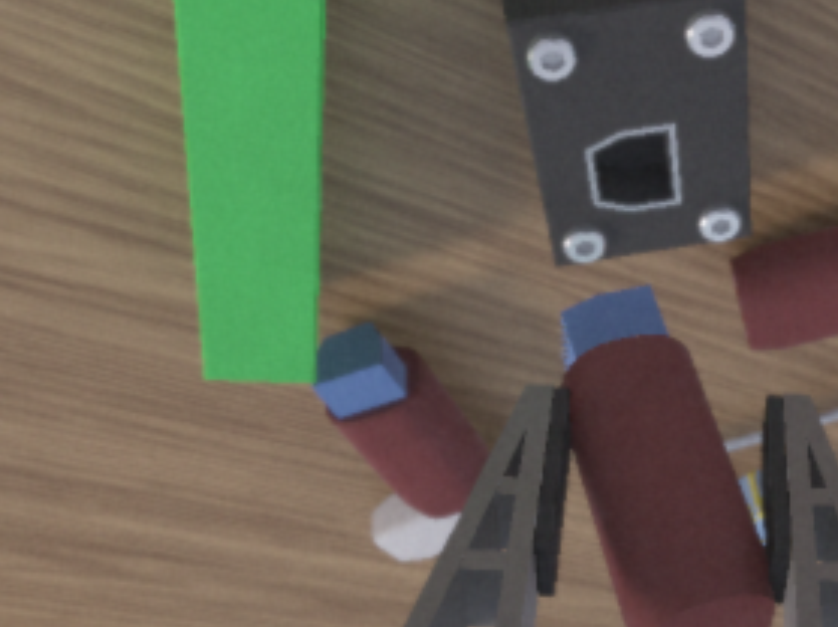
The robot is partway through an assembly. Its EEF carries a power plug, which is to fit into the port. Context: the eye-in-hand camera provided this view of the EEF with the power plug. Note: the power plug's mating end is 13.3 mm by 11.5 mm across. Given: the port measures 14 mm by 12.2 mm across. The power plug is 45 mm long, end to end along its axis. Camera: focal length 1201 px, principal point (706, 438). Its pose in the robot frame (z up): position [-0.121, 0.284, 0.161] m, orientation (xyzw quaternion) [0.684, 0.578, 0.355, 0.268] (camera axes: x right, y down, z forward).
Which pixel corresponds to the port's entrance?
(633, 171)
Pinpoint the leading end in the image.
(604, 325)
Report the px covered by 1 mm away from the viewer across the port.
5.1
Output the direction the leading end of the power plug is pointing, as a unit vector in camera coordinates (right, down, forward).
[-0.30, -0.80, 0.52]
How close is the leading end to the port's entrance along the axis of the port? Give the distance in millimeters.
40 mm
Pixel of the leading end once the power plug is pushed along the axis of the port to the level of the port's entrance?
(571, 133)
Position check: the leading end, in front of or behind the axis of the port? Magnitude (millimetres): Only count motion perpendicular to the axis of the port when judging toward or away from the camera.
9 mm in front
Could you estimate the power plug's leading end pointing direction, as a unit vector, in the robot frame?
[-0.09, -0.12, -0.99]
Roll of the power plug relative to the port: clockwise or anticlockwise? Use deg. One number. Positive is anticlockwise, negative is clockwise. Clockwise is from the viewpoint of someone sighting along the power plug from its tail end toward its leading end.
-6
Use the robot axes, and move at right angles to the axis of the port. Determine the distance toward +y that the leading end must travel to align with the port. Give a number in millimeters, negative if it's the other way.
8
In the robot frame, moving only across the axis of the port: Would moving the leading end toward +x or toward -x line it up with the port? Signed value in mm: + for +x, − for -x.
9
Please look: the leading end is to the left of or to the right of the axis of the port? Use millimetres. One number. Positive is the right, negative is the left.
-8
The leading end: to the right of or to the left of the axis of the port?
left
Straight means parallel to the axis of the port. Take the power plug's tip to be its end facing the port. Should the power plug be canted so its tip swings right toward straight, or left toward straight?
Right
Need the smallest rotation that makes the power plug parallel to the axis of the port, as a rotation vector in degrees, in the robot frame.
[7, -5, 0]
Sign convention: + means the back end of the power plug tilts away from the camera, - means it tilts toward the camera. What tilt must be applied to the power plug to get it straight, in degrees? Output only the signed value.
-5
